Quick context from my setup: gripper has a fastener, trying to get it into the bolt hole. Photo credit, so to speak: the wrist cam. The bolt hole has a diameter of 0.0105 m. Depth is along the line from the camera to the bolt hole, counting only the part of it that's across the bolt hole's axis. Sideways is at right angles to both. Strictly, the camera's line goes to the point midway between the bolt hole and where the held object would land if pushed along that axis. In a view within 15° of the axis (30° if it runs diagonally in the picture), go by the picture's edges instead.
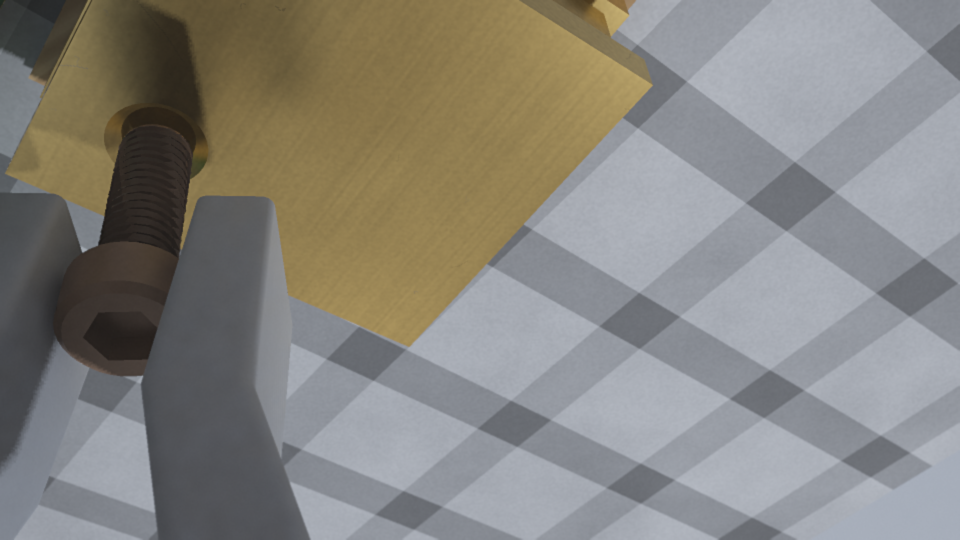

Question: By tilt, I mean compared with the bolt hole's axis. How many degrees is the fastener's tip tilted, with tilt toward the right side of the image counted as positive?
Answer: -3°
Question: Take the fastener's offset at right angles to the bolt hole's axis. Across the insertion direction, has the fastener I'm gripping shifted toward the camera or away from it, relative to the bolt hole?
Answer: It has shifted toward the camera.
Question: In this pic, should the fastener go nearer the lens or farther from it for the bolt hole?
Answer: Farther
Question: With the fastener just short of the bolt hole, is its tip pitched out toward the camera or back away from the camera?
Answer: Back away from the camera
